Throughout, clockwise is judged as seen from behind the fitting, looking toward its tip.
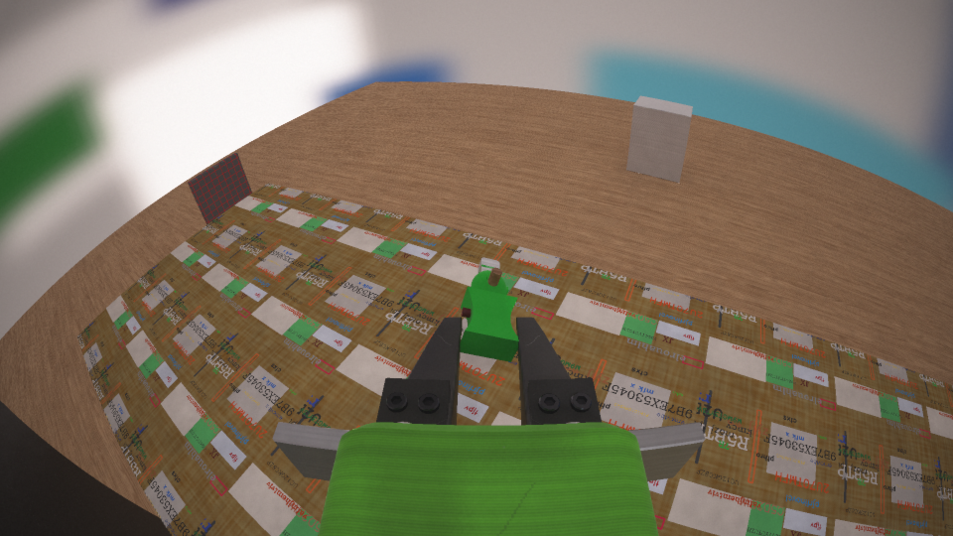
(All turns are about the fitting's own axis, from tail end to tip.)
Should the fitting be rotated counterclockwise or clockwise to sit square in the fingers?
counterclockwise
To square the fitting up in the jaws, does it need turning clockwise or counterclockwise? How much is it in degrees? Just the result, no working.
counterclockwise, 17°
